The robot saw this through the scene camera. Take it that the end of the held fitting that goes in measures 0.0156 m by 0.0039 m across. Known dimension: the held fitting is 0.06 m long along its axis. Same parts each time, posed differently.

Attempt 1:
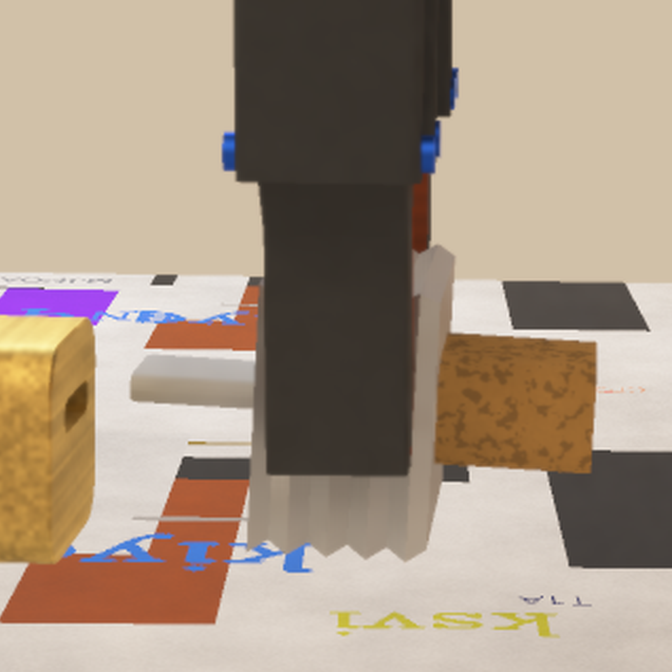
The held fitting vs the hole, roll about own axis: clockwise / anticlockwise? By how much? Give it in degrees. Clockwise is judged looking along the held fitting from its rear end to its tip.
1° anticlockwise
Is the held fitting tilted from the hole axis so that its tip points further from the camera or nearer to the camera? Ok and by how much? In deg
0°
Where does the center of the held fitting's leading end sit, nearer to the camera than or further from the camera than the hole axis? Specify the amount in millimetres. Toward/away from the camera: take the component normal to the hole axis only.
24 mm further
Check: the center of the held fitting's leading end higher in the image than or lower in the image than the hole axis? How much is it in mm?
4 mm higher
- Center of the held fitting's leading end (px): x=139, y=377

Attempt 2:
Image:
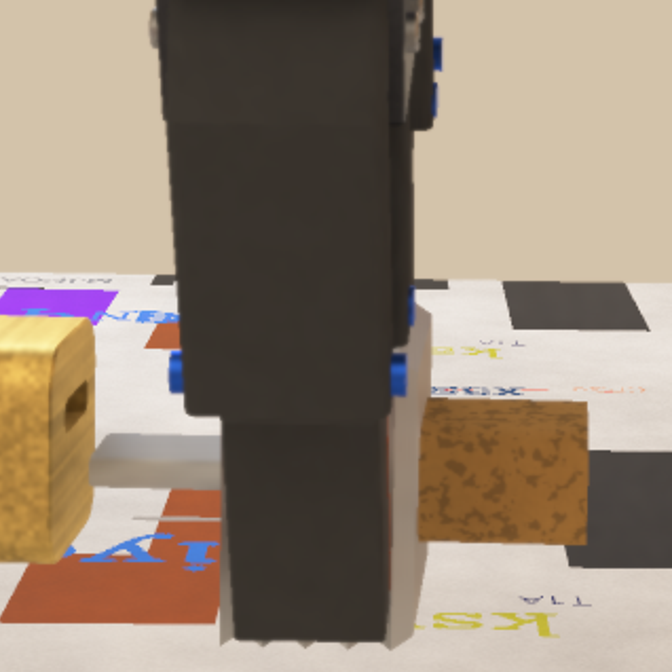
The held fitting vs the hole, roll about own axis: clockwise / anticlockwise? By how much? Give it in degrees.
1° anticlockwise
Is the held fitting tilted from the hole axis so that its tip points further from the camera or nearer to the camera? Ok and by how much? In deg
0°
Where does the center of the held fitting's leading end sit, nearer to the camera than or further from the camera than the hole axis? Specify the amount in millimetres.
2 mm further
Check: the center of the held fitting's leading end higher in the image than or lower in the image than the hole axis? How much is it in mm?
7 mm lower
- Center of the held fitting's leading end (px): x=98, y=459

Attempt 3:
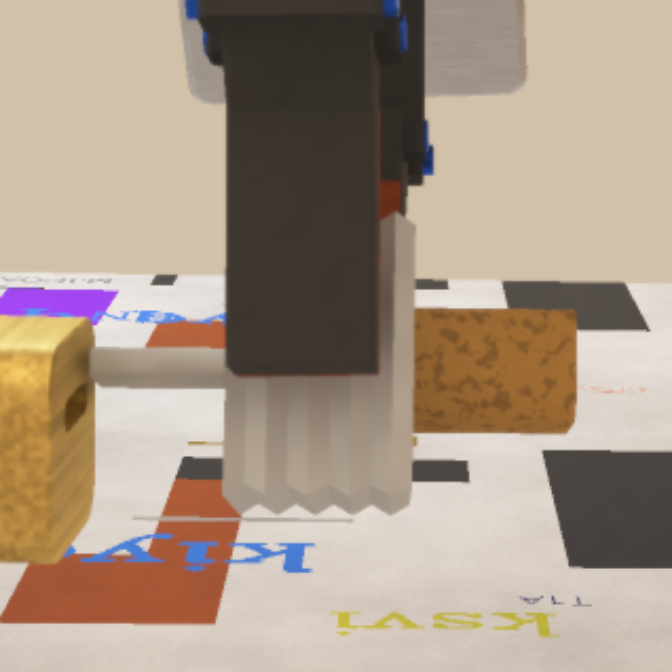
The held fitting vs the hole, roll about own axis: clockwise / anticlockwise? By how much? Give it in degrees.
18° clockwise
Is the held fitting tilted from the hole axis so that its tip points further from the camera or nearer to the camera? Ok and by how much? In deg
3° nearer
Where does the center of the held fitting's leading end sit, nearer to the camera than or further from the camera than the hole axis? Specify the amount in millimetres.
10 mm further
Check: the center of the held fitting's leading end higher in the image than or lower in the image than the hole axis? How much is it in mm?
5 mm higher
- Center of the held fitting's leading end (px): x=96, y=367

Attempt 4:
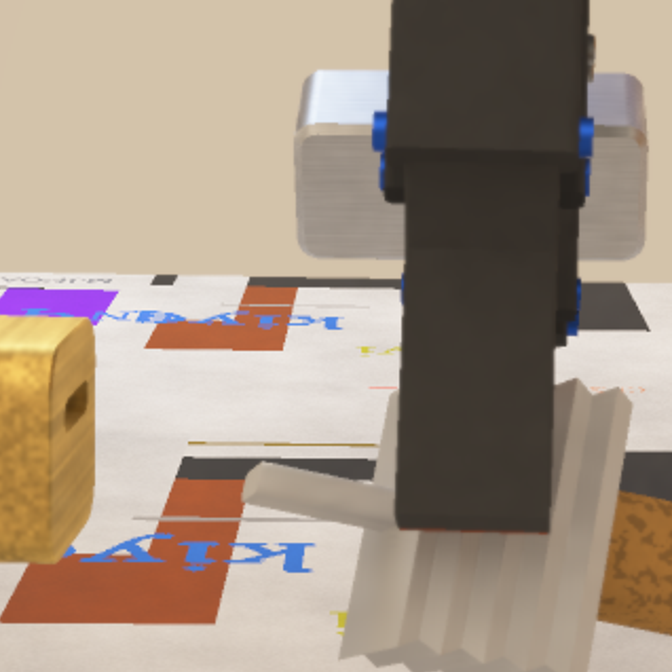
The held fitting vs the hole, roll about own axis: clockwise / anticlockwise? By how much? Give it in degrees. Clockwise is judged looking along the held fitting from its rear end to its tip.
21° clockwise
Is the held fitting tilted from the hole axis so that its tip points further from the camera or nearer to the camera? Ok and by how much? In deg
13° nearer
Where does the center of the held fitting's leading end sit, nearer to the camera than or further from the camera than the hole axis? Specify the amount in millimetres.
9 mm nearer
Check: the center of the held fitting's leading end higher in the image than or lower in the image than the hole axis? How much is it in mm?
9 mm lower
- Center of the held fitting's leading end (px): x=251, y=482

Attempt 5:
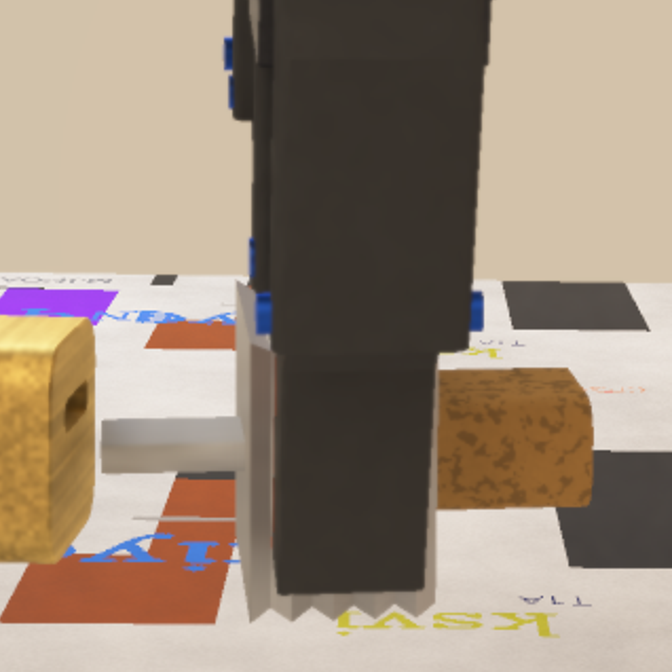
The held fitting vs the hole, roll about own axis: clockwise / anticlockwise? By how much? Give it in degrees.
2° anticlockwise
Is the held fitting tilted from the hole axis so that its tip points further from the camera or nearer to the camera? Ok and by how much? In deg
9° nearer
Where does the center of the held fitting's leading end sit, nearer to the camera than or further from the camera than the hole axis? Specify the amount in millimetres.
5 mm further
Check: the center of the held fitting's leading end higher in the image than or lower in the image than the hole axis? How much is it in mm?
5 mm lower
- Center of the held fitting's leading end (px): x=101, y=446
